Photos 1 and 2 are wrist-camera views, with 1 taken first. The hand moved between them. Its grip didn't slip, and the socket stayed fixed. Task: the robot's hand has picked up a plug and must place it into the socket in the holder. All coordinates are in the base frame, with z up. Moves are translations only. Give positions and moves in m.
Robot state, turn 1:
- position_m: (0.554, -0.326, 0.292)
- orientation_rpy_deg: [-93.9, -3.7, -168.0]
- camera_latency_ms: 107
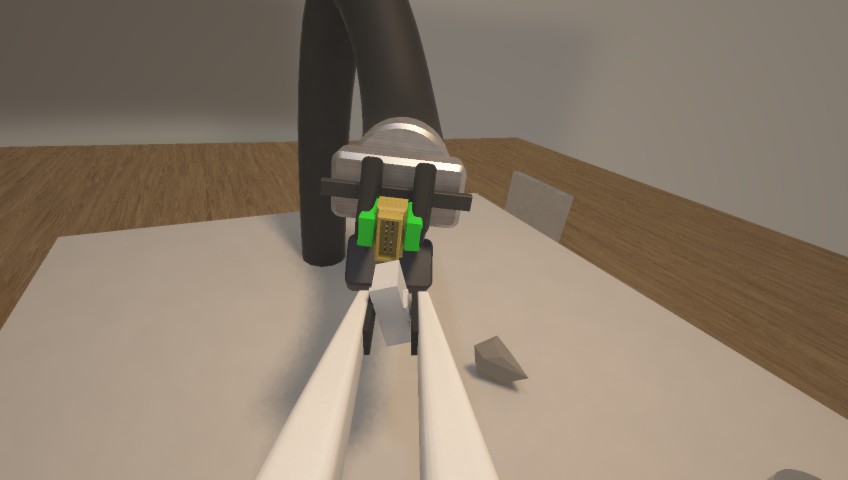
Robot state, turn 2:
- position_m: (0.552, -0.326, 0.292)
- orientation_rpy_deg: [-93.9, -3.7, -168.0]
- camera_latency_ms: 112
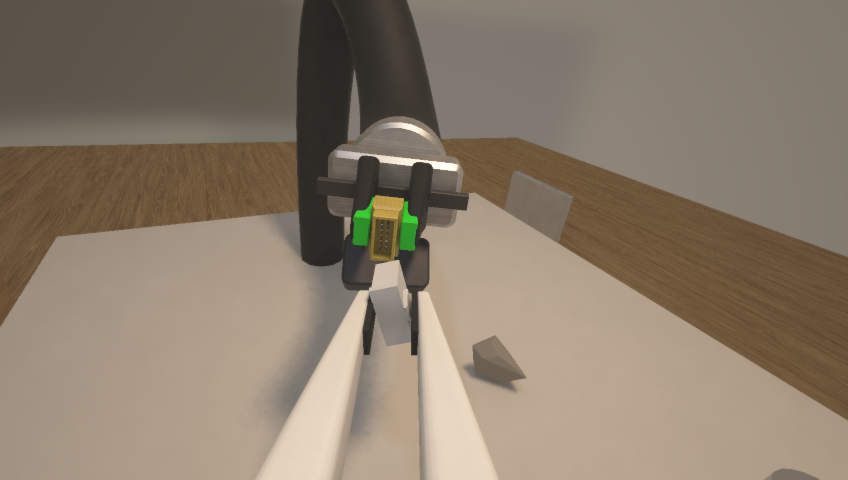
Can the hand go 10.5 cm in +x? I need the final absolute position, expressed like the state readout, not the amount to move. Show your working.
Now at (0.552, -0.326, 0.292)
Move by (0.105, 0.000, 0.000)
x: 0.552 + 0.105 = 0.657
y: -0.326 + 0.000 = -0.326
z: 0.292 + 0.000 = 0.292
So: (0.657, -0.326, 0.292)

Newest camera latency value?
112 ms

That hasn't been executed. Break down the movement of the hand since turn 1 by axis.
(-0.002, 0.000, 0.000)

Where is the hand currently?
(0.552, -0.326, 0.292)
